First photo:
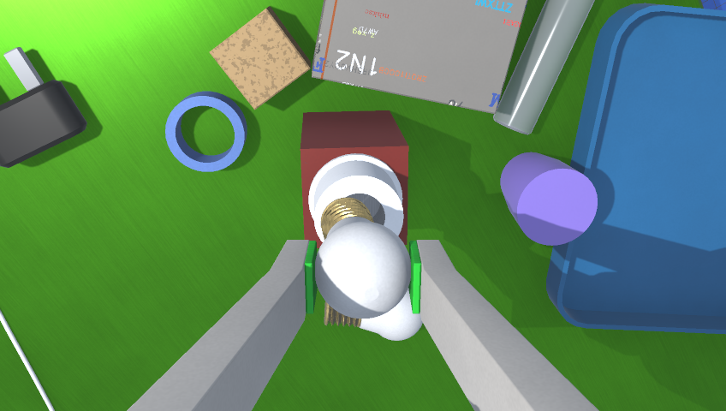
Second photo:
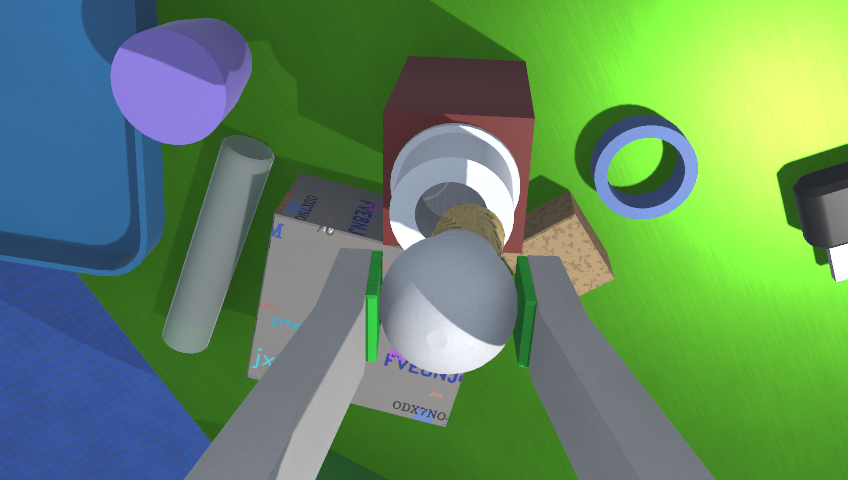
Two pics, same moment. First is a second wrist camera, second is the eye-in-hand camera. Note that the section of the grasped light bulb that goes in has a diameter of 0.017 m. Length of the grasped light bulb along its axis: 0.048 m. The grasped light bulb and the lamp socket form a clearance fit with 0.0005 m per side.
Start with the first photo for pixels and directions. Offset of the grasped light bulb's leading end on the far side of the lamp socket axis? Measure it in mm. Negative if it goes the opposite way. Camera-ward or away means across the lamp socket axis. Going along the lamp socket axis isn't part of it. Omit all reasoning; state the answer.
-2.5
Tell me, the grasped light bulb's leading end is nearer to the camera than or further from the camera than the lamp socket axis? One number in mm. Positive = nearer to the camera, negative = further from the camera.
+2.5
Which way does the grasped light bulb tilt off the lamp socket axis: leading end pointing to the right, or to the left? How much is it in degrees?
5 degrees left
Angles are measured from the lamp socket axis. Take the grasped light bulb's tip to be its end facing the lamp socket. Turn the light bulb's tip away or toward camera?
away
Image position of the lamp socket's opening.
(359, 218)
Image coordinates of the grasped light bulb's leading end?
(345, 219)
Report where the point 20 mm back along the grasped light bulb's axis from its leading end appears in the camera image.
(354, 246)
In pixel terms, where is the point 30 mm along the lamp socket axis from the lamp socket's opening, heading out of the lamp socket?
(365, 255)
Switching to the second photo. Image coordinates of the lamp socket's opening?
(451, 216)
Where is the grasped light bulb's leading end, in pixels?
(470, 234)
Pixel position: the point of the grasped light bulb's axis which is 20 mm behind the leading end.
(458, 271)
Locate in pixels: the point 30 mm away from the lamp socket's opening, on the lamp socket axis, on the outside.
(443, 276)
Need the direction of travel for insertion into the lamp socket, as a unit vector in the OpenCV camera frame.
[0.08, -0.45, 0.89]
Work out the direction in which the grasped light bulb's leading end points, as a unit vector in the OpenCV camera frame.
[0.18, -0.40, 0.90]
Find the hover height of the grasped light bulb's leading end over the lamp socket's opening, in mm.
5.7
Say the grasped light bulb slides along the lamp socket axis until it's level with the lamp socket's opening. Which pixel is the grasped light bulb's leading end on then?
(470, 224)
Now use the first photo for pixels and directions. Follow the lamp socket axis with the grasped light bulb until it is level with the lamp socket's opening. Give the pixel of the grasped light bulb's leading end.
(344, 213)
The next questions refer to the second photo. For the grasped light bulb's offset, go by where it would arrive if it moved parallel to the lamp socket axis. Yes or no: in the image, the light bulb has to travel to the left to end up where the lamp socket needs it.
Yes
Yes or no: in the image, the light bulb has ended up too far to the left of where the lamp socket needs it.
No
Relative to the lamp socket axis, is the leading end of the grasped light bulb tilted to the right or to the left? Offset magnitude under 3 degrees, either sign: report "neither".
Right
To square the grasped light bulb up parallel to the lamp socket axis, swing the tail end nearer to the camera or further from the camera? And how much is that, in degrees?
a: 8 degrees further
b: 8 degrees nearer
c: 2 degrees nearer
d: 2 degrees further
d
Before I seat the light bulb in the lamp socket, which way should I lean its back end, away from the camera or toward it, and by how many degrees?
Away from the camera, by 2 degrees.
